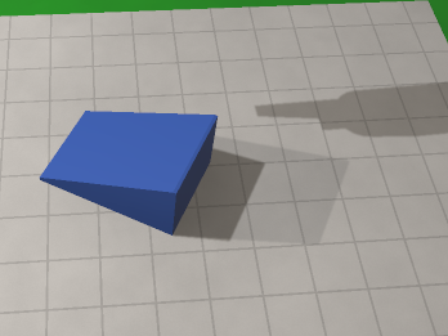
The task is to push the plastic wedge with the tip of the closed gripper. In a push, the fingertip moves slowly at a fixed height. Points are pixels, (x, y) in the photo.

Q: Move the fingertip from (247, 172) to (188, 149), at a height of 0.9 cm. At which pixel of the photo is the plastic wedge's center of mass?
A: (145, 164)

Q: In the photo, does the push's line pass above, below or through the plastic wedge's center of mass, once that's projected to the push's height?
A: Above it

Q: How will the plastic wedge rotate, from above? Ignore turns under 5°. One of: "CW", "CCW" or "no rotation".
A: CCW
